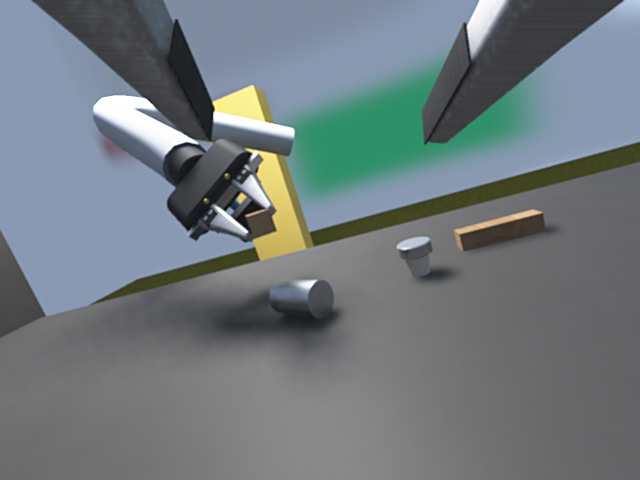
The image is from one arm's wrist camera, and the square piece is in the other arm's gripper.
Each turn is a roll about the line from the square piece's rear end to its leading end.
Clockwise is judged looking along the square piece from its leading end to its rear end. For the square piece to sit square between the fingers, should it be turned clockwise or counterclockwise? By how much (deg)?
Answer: 32 deg counterclockwise
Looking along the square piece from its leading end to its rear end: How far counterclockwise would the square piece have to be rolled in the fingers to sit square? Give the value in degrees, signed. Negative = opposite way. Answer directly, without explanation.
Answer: 32
